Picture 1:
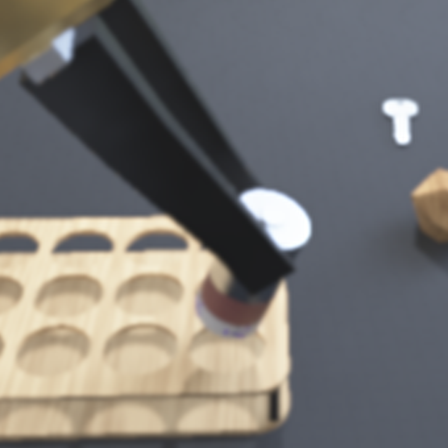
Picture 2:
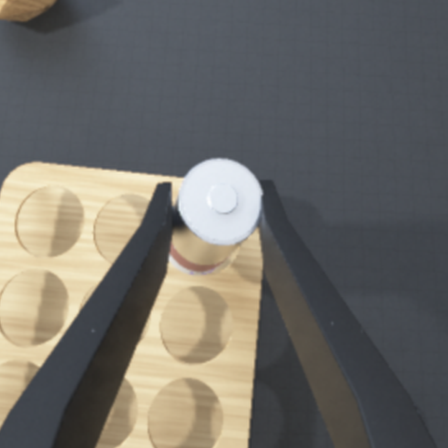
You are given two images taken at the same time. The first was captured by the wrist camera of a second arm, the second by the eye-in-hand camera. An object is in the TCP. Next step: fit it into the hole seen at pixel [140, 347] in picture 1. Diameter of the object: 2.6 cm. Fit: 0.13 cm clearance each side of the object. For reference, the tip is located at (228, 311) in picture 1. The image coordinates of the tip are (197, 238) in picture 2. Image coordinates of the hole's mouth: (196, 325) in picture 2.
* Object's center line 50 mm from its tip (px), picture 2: (222, 199)
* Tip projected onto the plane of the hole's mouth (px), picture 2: (198, 234)
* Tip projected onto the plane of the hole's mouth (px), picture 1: (229, 340)
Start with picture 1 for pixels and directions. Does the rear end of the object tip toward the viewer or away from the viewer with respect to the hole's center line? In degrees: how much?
Toward, 12 deg
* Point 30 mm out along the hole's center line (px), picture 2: (191, 351)
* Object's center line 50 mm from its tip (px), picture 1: (272, 218)
